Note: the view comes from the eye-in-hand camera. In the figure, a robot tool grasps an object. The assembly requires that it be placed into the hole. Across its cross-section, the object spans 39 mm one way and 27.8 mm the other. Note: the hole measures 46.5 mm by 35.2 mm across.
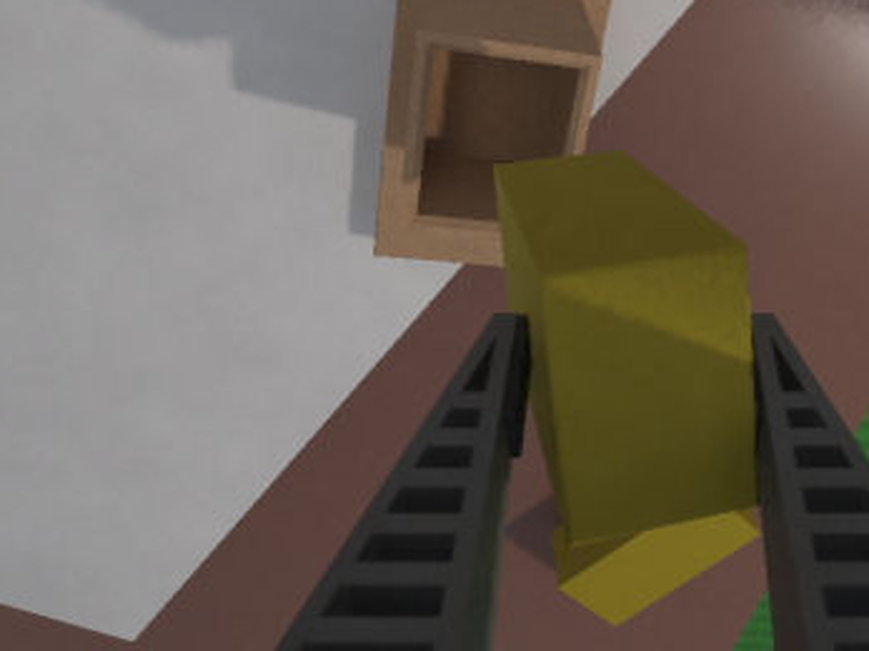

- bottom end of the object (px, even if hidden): (566, 243)
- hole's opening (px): (496, 147)
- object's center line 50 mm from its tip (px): (614, 327)
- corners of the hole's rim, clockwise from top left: (435, 51), (581, 71), (550, 231), (415, 218)
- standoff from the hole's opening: 38.3 mm
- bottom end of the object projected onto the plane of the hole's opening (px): (551, 161)
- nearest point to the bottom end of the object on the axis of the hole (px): (501, 228)
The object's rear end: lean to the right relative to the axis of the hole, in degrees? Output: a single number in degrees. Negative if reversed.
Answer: 5
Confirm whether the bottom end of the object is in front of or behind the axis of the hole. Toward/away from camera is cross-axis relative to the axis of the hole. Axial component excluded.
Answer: behind
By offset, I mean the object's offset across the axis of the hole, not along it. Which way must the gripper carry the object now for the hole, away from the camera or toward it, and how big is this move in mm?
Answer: Toward the camera, 6.0 mm.
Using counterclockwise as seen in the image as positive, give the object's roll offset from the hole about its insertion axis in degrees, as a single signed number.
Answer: 13
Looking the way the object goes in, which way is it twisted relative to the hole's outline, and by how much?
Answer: Counterclockwise, 13°
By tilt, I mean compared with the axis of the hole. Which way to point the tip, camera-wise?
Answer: Toward the camera.
